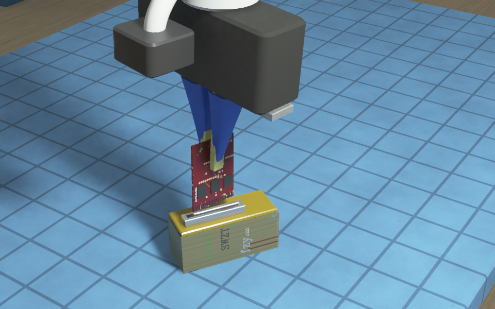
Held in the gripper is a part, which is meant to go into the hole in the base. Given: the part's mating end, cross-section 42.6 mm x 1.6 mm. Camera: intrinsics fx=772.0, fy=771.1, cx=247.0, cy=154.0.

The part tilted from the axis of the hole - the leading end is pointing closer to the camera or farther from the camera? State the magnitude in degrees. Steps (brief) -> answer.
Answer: If it were straight, the part would be seen about 55° from end-on
It's seen about 65° from end-on
Its top leans 65 - 55 = 10° farther from the camera, so its leading end points closer to the camera
Answer: closer, 10°

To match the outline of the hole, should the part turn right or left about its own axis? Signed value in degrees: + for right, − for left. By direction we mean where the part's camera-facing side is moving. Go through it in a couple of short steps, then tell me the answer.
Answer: Across its leading end, its midline runs from (193, 211) to (232, 195)
Matched to the hole, that would run from (188, 208) to (238, 199)
So it's rolled about 22° right
Answer: -22

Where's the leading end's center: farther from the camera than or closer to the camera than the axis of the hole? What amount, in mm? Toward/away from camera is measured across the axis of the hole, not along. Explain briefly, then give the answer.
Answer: Leading end at (213, 203), hole at (213, 210)
Gap along the axis ≈ 6.2 mm
Pushed straight in, it lands at (213, 210)
Its miss has a component of 0.1 px closer to the camera
Scale that way ≈ 0.74 px/mm
Offset = 0.1 / 0.74 = 0.1 mm
Answer: closer, 0.1 mm
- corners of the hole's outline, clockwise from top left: (186, 215), (238, 202), (239, 204), (187, 217)
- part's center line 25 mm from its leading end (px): (213, 174)
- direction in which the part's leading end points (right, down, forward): [0.00, 0.93, 0.37]
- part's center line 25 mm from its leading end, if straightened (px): (212, 176)
